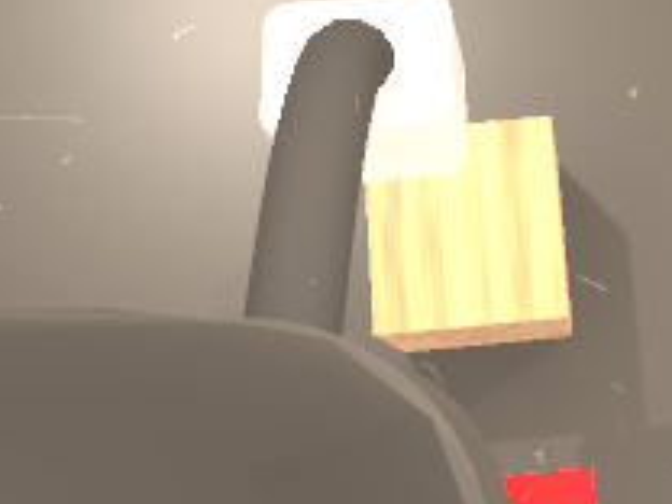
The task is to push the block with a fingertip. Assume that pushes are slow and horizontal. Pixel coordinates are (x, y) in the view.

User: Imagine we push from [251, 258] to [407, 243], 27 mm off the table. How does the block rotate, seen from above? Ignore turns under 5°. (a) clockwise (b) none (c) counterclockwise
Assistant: b
